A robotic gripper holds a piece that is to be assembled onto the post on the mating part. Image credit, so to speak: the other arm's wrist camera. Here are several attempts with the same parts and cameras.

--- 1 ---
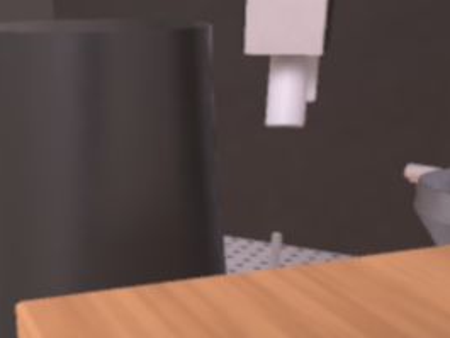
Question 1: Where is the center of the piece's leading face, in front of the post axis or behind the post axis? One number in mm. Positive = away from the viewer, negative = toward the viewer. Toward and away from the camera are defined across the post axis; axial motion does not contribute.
11
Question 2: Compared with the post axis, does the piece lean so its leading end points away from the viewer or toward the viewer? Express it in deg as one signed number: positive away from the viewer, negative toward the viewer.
-13
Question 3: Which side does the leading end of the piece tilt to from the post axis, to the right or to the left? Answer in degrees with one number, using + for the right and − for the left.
0
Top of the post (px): (276, 234)
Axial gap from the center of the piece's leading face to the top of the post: 25 mm

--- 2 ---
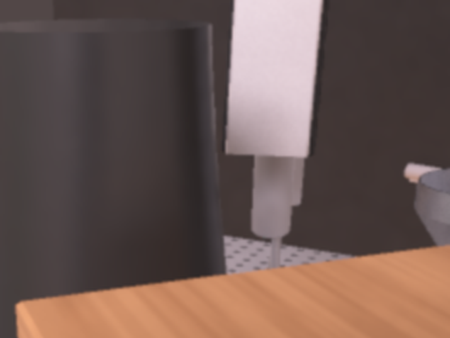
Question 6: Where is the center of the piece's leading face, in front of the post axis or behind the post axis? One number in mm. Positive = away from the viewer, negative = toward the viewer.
0
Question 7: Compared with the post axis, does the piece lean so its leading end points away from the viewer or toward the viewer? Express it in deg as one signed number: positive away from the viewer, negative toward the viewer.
13
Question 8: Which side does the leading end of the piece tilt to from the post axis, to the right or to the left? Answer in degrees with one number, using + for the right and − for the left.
1
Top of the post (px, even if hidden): (276, 234)
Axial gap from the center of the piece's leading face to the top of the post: 1 mm

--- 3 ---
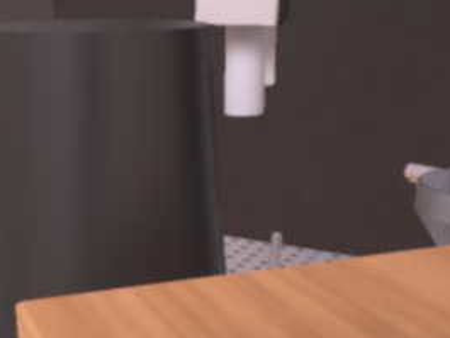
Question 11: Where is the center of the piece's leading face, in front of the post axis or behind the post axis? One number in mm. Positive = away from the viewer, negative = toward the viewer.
6
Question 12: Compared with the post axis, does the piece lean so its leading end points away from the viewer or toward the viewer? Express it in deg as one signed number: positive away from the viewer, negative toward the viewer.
0
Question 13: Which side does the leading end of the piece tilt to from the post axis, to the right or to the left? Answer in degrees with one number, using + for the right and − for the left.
2
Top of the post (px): (276, 234)
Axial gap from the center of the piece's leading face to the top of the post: 29 mm

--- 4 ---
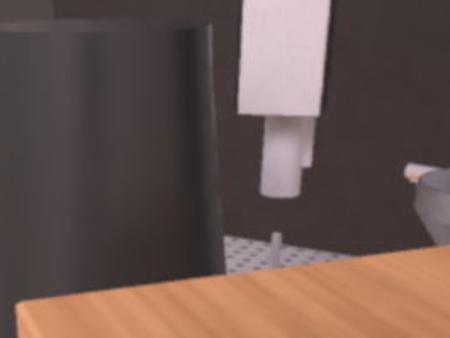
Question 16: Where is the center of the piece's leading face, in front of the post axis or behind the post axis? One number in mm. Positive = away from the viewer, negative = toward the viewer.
0
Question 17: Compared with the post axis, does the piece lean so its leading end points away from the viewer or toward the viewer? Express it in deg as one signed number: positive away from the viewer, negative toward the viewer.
0
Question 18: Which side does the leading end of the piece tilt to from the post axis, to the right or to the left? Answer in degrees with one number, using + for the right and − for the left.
0
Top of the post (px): (276, 234)
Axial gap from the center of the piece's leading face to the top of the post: 11 mm

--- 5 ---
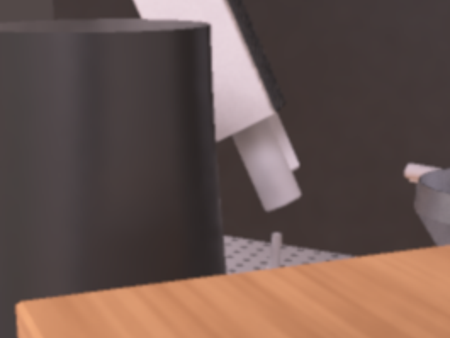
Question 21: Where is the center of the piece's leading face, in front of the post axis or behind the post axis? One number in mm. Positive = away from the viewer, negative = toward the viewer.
-1
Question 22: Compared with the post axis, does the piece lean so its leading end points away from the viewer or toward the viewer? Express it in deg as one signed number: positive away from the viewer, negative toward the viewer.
-6
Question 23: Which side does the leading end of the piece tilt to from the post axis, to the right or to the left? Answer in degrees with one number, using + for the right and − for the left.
28
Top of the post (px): (276, 234)
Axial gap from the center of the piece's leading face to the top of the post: 8 mm

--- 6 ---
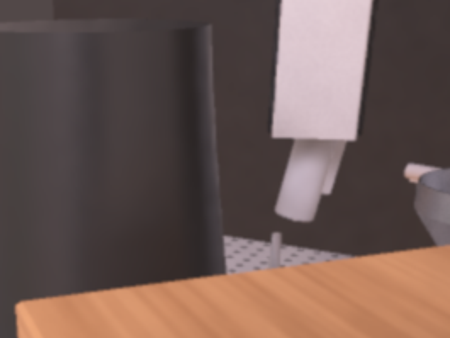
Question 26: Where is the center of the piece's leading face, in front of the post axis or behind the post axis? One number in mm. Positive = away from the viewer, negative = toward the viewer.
-4
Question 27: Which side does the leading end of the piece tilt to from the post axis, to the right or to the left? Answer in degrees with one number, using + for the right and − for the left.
-11
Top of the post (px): (276, 234)
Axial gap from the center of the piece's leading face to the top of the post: 6 mm

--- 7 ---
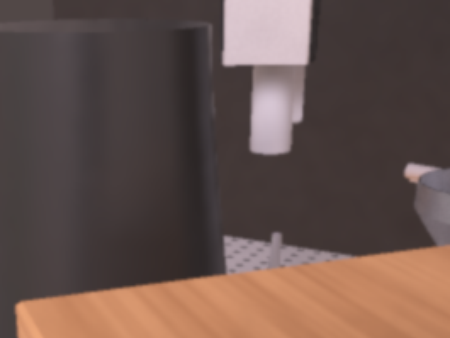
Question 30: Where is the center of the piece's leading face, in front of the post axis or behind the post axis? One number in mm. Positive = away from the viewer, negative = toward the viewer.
-2
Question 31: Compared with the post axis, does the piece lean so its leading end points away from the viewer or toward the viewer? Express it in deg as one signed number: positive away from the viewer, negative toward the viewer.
1
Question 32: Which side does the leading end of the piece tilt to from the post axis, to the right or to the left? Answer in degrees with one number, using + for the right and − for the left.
1
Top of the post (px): (276, 234)
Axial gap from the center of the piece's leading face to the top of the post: 22 mm

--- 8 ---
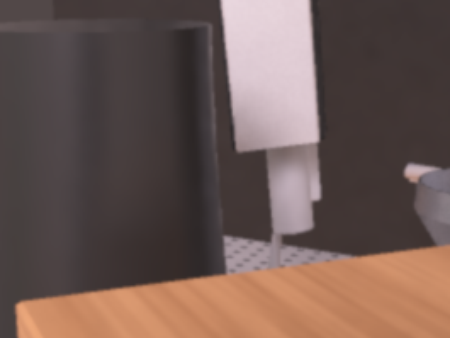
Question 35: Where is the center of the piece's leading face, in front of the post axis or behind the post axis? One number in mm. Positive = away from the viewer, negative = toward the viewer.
-8
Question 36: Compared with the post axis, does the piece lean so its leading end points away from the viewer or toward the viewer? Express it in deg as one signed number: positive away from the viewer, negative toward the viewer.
-6
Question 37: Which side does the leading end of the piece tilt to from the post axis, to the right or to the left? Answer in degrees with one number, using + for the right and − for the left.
9
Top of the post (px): (276, 234)
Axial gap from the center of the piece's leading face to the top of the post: 4 mm
